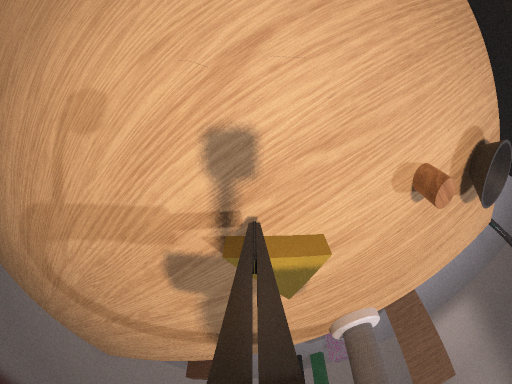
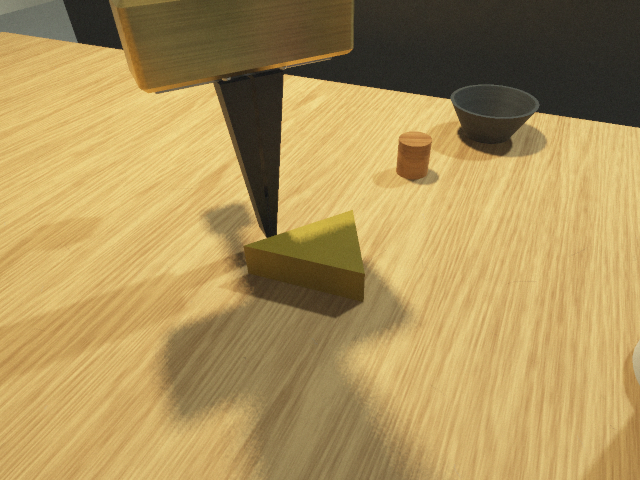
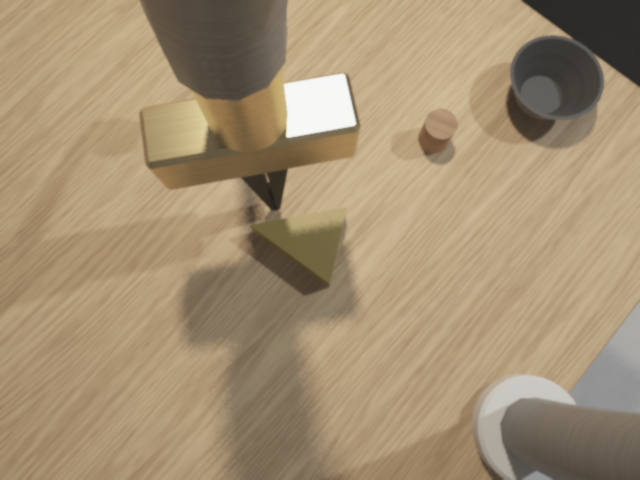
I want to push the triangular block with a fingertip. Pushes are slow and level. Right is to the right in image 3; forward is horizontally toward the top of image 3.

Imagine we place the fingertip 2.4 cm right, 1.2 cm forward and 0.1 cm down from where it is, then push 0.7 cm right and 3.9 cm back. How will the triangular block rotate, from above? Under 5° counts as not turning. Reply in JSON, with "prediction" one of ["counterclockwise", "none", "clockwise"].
{"prediction": "none"}
